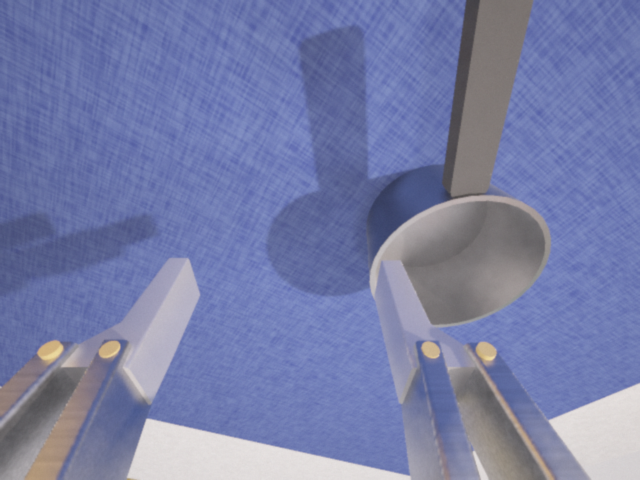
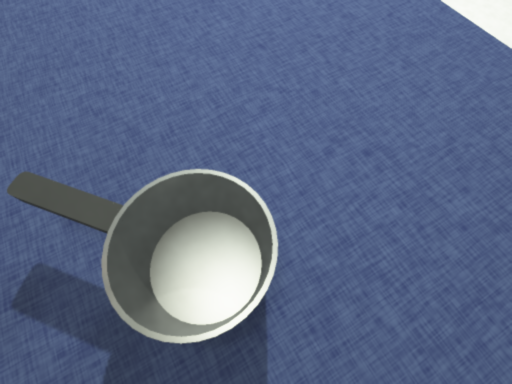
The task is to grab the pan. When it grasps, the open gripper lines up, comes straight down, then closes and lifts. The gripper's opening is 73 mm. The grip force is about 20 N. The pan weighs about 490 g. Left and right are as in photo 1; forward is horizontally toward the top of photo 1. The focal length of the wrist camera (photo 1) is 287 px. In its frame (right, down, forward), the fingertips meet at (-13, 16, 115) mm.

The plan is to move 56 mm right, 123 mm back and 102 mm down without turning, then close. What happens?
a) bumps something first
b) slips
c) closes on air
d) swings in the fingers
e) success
a

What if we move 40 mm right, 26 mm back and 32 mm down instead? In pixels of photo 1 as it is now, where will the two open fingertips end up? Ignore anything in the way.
(301, 272) and (435, 273)

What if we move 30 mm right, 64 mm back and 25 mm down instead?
(286, 327) and (407, 327)

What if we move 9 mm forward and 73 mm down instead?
(233, 179) and (357, 182)

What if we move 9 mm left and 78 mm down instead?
(223, 190) and (341, 192)

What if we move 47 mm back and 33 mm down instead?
(234, 298) and (358, 298)

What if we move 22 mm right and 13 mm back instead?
(253, 300) and (423, 301)

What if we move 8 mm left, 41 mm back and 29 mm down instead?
(217, 295) and (346, 296)

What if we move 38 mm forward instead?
(164, 192) and (390, 195)
